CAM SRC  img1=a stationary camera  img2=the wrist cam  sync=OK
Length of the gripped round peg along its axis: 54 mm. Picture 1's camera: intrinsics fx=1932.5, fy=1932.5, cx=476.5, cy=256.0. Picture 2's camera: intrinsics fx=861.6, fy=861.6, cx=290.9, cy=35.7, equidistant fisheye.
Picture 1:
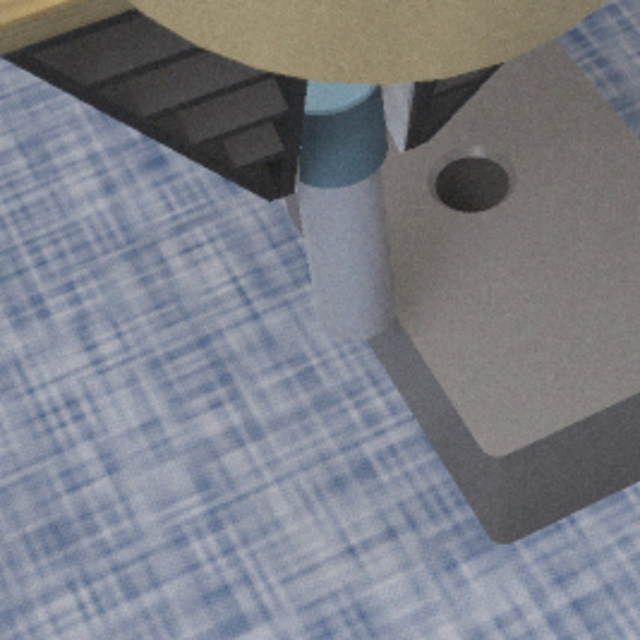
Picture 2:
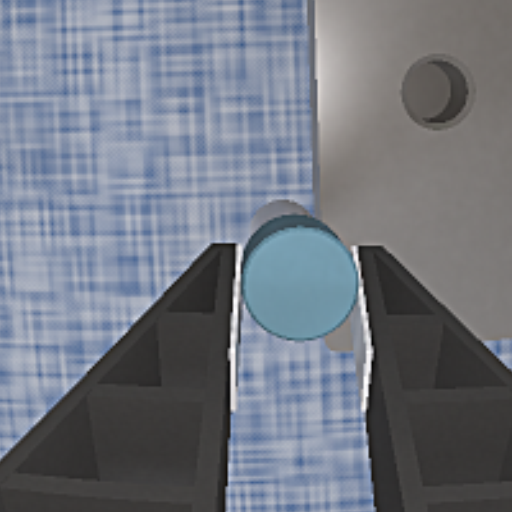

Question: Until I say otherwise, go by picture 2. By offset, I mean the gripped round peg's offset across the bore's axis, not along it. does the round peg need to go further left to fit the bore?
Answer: no
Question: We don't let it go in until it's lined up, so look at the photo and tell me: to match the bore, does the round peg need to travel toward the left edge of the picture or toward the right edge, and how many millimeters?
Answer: Toward the right edge, 34.3 mm
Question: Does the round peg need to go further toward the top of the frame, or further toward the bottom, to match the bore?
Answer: Further toward the top
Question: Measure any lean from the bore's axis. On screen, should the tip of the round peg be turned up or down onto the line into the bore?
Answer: up
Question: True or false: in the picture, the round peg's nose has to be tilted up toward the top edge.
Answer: True
